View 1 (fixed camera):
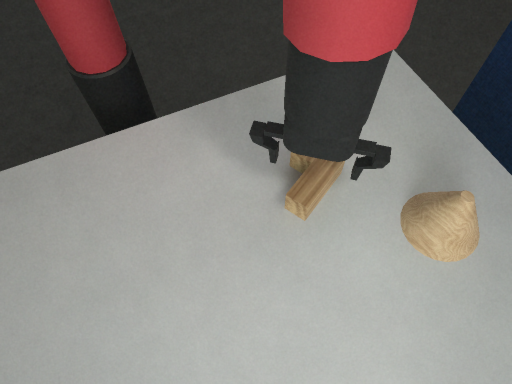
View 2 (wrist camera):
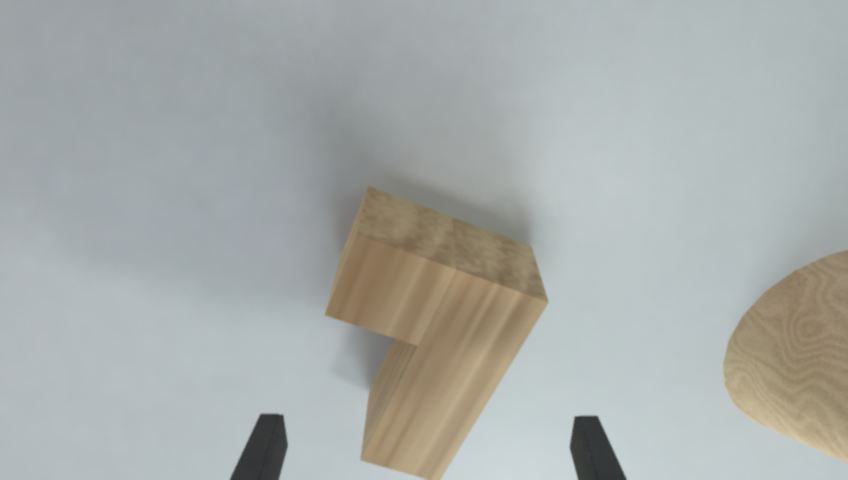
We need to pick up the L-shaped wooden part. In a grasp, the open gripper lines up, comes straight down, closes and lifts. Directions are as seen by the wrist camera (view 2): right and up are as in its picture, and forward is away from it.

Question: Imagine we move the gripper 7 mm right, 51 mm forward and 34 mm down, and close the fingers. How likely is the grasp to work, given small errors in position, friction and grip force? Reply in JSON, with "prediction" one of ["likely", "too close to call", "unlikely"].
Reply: {"prediction": "unlikely"}

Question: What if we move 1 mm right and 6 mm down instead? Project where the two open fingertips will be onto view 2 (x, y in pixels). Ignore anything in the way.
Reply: (289, 451) and (575, 453)
